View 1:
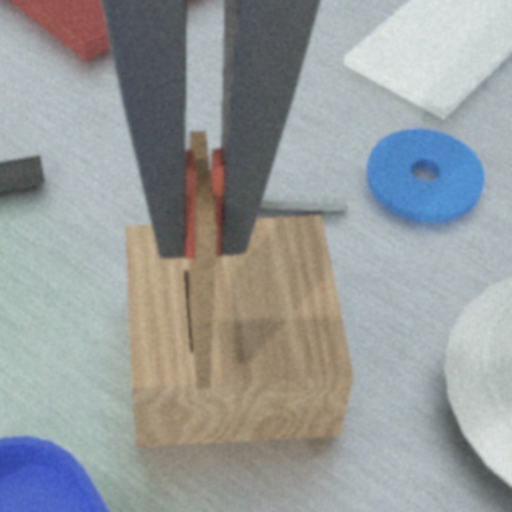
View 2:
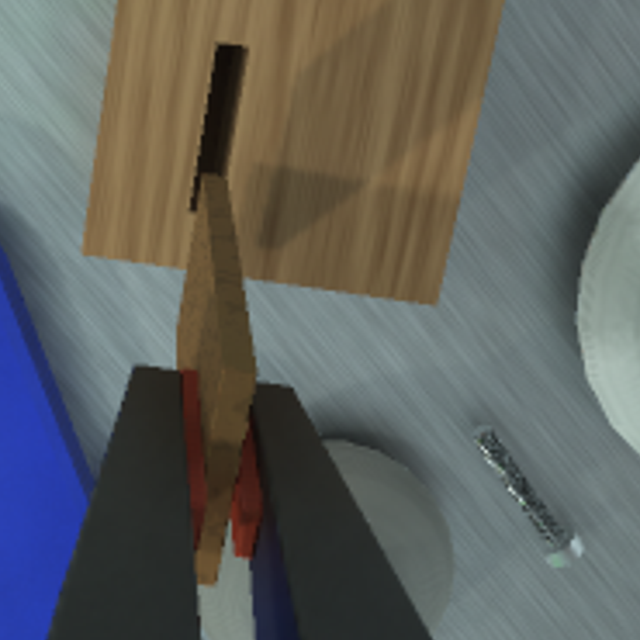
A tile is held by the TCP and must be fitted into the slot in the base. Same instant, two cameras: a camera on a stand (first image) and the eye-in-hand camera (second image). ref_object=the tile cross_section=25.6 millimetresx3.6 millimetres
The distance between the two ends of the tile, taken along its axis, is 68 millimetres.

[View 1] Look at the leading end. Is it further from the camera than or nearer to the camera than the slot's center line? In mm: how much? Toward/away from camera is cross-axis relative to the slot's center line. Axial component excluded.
nearer, 17.1 mm
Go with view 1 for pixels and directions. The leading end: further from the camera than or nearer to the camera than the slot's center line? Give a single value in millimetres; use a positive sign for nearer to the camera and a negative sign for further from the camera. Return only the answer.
17.1
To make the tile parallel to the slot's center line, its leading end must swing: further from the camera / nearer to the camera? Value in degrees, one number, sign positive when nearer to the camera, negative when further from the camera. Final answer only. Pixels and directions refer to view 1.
3
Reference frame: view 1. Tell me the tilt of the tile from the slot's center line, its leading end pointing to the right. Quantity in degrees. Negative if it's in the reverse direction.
0
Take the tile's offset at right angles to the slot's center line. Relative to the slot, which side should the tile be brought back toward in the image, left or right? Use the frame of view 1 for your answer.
Left
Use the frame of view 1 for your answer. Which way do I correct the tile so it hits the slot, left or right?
left
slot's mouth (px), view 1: (195, 309)
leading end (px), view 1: (199, 343)
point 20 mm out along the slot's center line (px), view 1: (196, 265)
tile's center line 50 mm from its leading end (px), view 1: (201, 229)
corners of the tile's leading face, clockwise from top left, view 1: (188, 300), (202, 300), (210, 388), (196, 389)
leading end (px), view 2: (200, 254)
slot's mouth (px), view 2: (218, 130)
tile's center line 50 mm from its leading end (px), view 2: (212, 402)
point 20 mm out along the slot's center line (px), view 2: (225, 161)
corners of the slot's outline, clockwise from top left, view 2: (216, 42), (249, 47), (220, 216), (188, 212)
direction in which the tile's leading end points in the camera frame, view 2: [0.02, -0.32, 0.95]
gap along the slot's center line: 10.1 mm
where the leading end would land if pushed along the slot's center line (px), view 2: (198, 235)
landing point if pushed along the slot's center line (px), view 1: (199, 364)
